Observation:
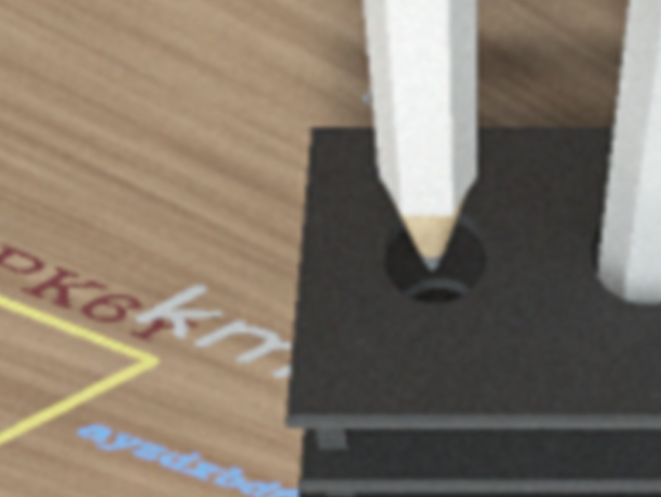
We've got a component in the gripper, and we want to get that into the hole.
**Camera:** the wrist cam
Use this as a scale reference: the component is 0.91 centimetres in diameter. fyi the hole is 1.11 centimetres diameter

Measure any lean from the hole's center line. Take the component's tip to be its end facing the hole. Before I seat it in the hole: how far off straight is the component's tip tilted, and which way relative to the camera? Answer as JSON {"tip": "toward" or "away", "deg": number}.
{"tip": "away", "deg": 1.6}

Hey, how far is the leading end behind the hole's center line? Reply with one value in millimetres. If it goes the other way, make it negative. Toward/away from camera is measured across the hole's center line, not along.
-2.9

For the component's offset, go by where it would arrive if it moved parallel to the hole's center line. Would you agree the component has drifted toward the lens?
Yes

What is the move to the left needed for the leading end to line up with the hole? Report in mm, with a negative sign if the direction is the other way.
-0.3
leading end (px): (432, 265)
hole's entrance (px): (435, 254)
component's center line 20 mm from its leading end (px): (427, 166)
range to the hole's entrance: 17.0 cm
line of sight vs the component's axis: 26.1 deg
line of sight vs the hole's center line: 28.1 deg
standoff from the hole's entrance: 3.2 mm
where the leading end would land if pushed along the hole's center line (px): (433, 280)
